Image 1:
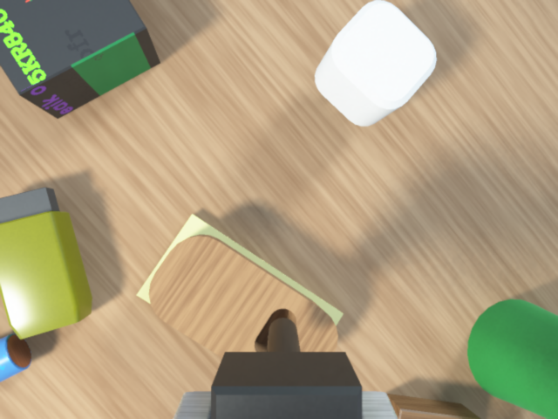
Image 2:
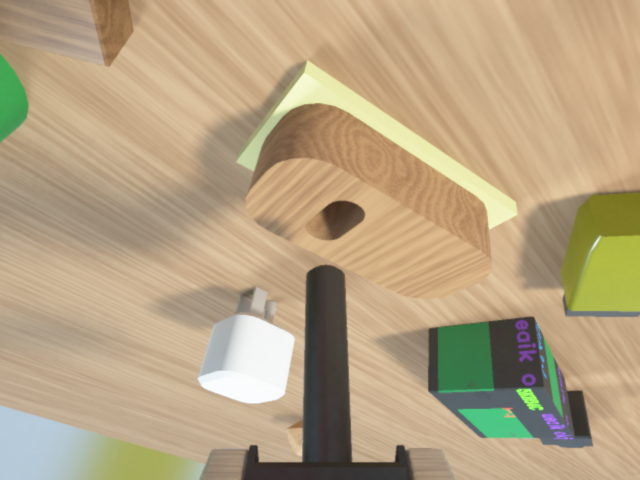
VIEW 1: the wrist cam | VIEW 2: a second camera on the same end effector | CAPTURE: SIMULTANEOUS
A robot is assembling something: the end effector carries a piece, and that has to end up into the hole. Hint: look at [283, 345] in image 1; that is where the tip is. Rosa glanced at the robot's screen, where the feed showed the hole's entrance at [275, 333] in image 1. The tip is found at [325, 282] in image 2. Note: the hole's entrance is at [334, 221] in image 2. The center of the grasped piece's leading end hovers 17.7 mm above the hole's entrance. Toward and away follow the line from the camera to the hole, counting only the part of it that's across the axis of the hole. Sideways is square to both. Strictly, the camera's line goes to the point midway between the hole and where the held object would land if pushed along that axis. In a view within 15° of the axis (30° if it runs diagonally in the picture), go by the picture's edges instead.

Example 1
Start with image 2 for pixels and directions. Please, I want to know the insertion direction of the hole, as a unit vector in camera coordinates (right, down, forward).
[0.14, -0.81, 0.57]

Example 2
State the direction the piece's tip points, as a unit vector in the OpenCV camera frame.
[0.00, -0.81, 0.59]

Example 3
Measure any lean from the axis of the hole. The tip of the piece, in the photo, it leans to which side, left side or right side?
left

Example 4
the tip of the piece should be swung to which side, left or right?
right

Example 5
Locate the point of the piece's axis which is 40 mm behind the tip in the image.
[326, 465]

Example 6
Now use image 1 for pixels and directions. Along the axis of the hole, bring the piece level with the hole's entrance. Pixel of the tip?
[275, 330]

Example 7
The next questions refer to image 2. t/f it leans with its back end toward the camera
true

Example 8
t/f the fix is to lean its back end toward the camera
false

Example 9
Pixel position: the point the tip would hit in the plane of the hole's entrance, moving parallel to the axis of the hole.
[334, 224]

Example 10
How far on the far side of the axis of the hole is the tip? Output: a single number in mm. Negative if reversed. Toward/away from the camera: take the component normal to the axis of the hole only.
1.2

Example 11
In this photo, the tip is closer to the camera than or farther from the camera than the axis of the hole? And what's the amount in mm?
Farther, 1.2 mm

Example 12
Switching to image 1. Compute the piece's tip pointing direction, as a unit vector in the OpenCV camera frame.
[0.00, 0.01, 1.00]

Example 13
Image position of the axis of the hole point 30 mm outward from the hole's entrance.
[289, 363]

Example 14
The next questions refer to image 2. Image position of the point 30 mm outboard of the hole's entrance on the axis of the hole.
[318, 327]

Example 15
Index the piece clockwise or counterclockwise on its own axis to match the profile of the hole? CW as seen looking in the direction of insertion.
Clockwise

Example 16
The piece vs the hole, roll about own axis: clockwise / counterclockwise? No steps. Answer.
Counterclockwise

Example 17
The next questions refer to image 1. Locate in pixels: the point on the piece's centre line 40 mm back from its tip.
[284, 406]

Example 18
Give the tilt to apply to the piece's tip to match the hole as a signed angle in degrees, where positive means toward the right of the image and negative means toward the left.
-8°
